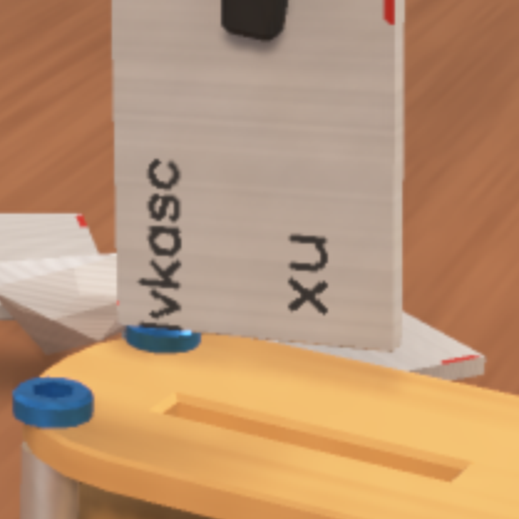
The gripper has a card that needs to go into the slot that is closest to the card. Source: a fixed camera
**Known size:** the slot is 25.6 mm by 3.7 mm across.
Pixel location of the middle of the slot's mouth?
(307, 435)
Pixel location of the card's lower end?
(256, 335)
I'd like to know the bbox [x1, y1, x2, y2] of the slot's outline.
[158, 395, 463, 478]
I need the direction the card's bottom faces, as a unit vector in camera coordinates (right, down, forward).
[0.03, 0.97, 0.26]
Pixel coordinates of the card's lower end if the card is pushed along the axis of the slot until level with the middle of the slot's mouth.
(251, 422)
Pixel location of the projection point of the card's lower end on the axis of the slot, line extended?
(313, 347)
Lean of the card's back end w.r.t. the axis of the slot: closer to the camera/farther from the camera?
Farther
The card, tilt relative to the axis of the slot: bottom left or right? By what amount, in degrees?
Right, 3.8 degrees
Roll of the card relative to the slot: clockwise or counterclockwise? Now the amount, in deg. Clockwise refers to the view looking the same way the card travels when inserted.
Counterclockwise, 3.2 degrees
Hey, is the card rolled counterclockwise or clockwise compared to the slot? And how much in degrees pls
Counterclockwise, 3.2 degrees
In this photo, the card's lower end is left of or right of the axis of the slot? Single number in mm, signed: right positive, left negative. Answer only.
-4.7
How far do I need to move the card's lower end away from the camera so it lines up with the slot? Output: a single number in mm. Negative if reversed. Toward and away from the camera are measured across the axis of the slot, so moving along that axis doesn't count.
-1.9
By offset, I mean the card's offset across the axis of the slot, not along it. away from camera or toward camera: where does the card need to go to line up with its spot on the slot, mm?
toward camera, 1.9 mm
